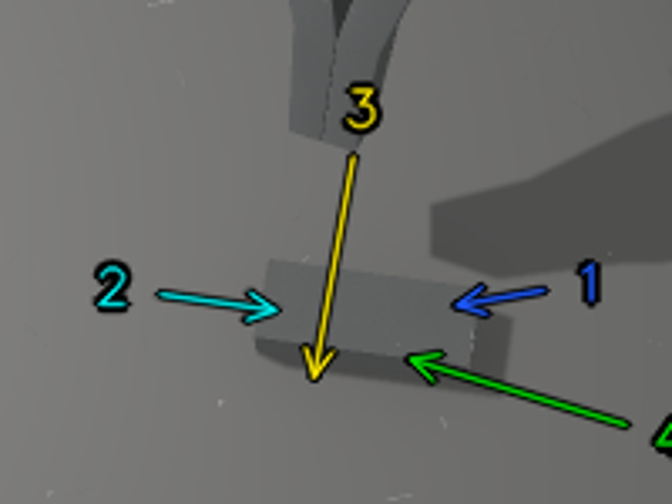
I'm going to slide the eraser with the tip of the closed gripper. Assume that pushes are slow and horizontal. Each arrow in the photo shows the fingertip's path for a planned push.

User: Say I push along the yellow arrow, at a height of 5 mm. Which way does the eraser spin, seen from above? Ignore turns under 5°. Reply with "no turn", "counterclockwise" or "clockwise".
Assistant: counterclockwise
